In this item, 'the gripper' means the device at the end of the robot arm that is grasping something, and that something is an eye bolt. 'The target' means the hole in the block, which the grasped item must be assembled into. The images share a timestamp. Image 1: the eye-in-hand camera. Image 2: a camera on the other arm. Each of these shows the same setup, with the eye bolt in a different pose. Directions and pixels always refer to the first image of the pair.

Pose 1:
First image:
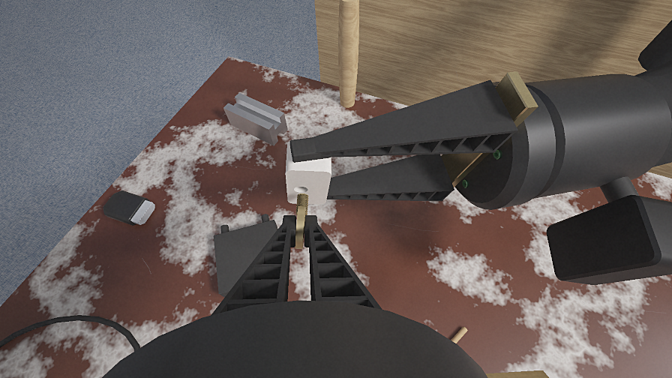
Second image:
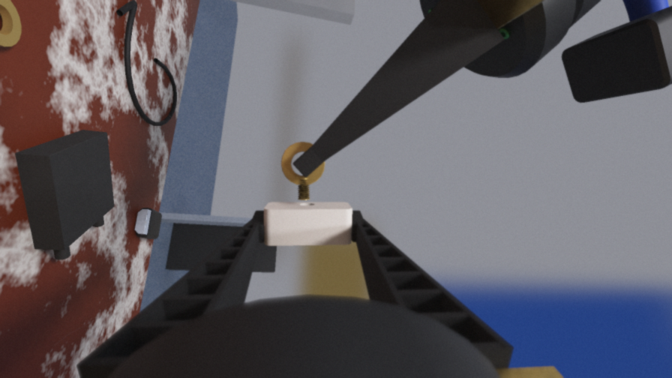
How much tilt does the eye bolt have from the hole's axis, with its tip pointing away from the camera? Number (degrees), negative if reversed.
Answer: -1

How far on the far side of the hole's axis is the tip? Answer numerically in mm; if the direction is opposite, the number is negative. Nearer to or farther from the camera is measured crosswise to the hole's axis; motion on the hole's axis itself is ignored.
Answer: +2

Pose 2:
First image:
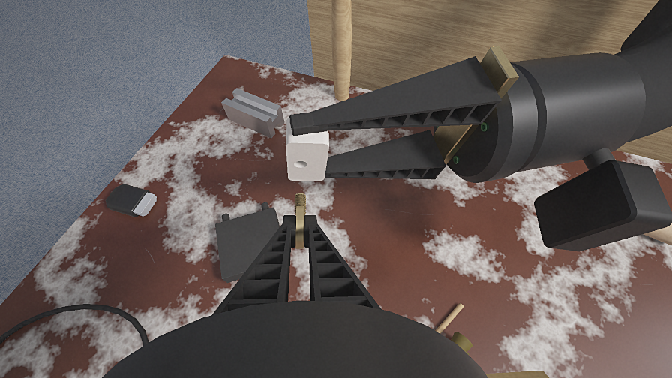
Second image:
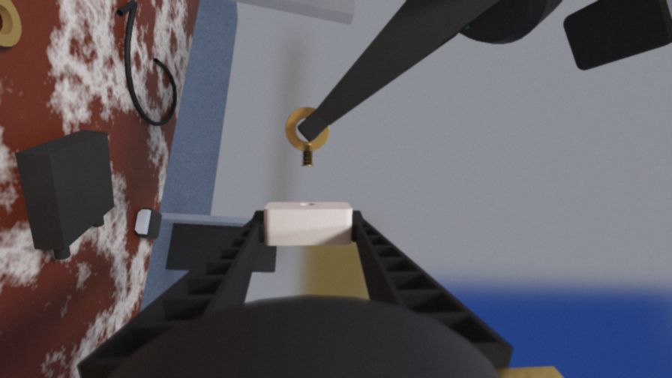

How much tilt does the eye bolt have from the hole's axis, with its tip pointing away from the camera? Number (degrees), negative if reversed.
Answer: 0

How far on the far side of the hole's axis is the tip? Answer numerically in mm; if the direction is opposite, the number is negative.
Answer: 0
